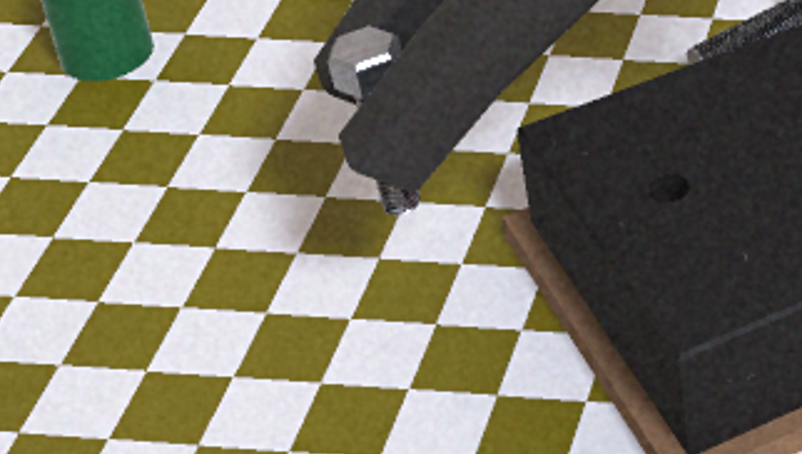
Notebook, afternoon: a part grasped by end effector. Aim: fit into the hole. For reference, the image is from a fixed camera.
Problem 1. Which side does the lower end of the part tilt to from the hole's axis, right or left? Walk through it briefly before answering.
Lower end at [401, 203]
30 mm back along its center line: [364, 51]
If it were straight, that would be at [370, 51]
The difference has a component of 6.6 px left
At about 7.02 px/mm, that's 6.6 / 7.02 = 0.9 mm
Its tail end leans asin(0.9 / 30) = 2° that way, so its lower end points right
Answer: Right
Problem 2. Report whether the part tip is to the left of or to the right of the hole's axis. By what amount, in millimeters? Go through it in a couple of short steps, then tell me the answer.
Lower end at [401, 203], hole at [669, 188]
Gap along the axis ≈ 0.2 mm
Pushed straight in, it lands at [401, 204]
Its miss has a component of 266.7 px left
Scale that way ≈ 6.55 px/mm
Offset = 266.7 / 6.55 = 40.7 mm
Answer: Left, 40.7 mm
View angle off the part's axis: 50°
